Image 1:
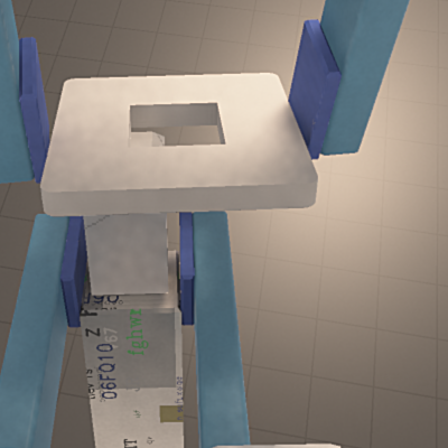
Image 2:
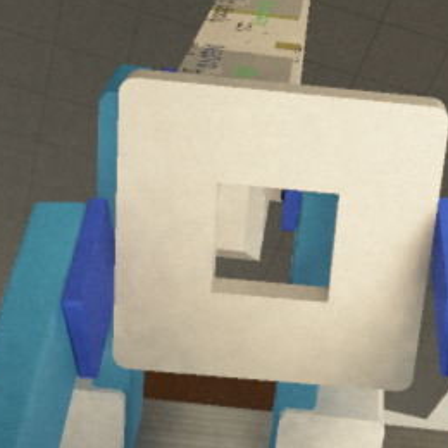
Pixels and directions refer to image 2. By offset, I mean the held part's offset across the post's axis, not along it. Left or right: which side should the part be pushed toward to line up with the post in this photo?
left
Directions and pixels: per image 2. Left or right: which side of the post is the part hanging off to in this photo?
right
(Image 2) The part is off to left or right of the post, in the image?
Right
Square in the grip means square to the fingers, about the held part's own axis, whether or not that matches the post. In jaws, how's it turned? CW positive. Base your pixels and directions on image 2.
+6°
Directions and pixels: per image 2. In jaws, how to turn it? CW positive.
-6°
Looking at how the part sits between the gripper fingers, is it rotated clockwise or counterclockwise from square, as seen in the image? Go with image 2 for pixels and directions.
Clockwise
